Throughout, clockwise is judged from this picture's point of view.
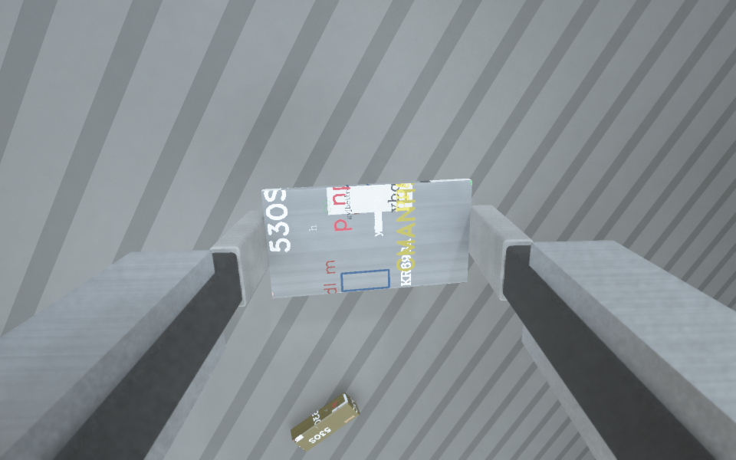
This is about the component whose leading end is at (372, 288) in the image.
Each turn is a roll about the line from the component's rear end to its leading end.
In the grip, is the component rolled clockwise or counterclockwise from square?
Counterclockwise

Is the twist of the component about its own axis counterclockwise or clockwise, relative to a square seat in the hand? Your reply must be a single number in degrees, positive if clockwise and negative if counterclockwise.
-8
